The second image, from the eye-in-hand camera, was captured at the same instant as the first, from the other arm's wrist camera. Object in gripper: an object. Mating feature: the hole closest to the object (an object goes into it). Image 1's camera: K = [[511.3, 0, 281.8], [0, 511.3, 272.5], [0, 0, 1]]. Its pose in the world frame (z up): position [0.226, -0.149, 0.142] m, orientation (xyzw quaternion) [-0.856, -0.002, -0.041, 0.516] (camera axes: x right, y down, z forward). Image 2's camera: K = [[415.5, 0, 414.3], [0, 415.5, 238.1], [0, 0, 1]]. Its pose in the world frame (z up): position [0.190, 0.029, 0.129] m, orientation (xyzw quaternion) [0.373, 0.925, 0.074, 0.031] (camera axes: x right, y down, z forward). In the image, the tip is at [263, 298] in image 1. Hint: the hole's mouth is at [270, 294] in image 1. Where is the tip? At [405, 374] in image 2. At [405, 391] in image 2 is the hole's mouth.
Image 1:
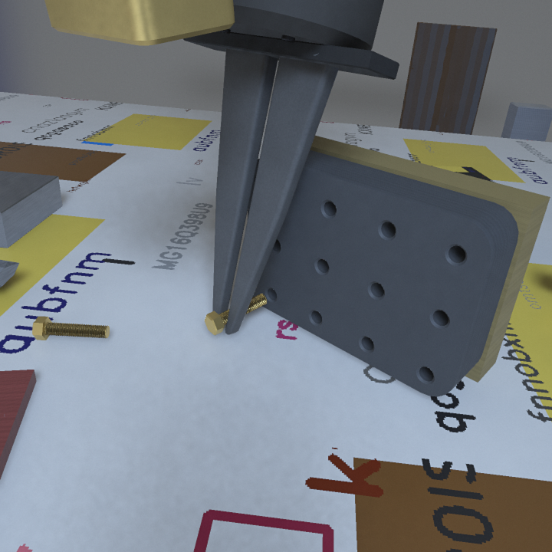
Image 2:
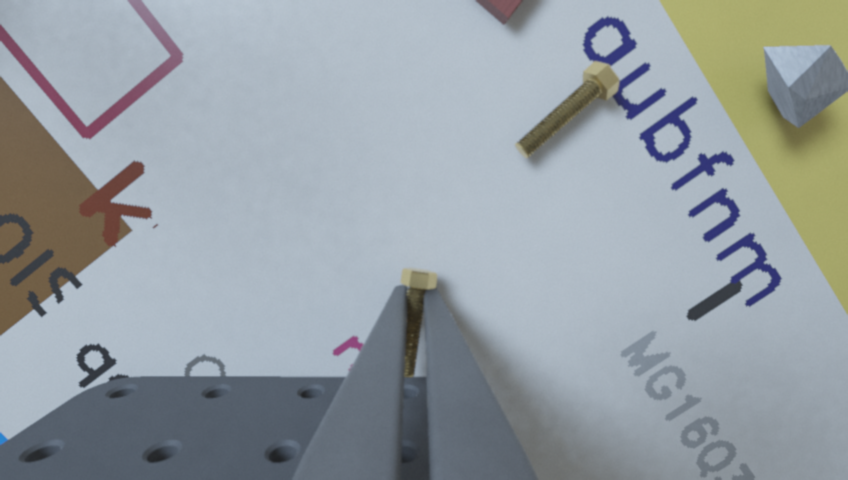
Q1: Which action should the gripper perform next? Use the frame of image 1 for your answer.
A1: Swing the object's back end 11° to the near side, pivoting on its tip. Then guide it straight in.
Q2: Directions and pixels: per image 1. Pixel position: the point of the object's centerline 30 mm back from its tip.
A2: [213, 323]
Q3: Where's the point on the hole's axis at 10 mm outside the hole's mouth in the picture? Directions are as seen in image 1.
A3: [257, 301]
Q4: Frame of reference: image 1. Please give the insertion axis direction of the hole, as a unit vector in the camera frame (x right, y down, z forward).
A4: [0.66, -0.31, 0.68]
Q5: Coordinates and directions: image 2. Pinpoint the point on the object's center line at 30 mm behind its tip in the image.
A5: [419, 276]
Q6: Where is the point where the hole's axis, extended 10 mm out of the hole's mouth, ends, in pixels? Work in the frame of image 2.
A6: [405, 360]
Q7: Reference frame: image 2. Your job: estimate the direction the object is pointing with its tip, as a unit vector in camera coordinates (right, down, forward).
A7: [-0.14, 0.99, 0.03]
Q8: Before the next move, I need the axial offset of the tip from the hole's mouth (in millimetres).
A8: 5.6 mm
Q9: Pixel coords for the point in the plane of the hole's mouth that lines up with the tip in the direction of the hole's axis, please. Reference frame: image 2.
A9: [405, 391]
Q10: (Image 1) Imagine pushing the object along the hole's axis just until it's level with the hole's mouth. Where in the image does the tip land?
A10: [271, 295]
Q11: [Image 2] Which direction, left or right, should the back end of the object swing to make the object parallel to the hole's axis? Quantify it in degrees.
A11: left, 8°
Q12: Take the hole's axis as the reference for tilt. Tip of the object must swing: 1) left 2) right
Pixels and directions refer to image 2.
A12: 2
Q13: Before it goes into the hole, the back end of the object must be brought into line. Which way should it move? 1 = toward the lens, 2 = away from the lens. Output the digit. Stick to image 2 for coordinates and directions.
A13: 1
